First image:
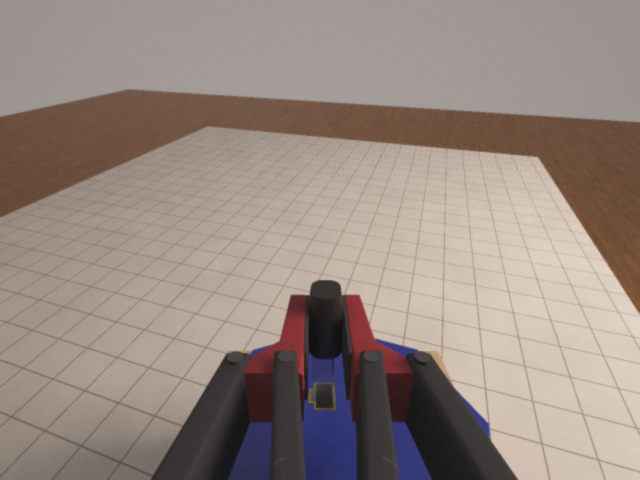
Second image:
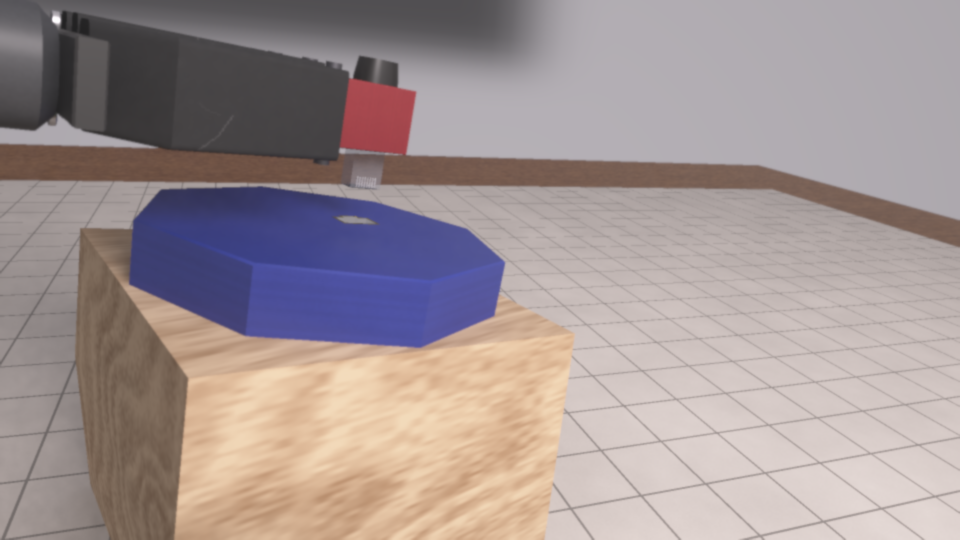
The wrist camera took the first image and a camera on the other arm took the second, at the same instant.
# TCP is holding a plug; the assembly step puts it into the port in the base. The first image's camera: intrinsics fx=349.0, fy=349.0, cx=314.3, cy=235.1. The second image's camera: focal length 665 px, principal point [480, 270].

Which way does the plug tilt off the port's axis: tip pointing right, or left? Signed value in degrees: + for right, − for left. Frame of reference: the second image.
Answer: 0.1

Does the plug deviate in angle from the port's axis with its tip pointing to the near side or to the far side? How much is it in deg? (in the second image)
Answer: near side, 0.1°

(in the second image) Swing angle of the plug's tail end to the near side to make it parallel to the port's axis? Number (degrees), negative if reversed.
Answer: 0.1

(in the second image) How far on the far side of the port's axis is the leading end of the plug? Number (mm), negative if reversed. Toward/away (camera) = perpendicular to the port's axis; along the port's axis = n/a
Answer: 0

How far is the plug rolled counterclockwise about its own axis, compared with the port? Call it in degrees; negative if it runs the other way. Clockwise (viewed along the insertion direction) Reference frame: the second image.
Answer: 0.0
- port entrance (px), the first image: [324, 395]
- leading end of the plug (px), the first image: [324, 375]
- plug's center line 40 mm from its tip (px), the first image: [325, 294]
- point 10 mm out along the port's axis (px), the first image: [324, 378]
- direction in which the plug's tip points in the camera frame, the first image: [0.00, 0.91, 0.41]
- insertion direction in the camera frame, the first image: [0.00, 0.91, 0.41]
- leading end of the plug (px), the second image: [360, 186]
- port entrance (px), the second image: [356, 220]
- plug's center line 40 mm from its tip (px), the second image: [377, 67]
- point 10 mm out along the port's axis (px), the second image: [360, 192]
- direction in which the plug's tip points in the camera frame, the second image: [-0.19, 0.95, 0.24]
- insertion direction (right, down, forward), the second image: [-0.19, 0.95, 0.24]
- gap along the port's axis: 12 mm
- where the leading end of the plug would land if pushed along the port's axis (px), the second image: [355, 220]
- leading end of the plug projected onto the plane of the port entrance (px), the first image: [324, 396]
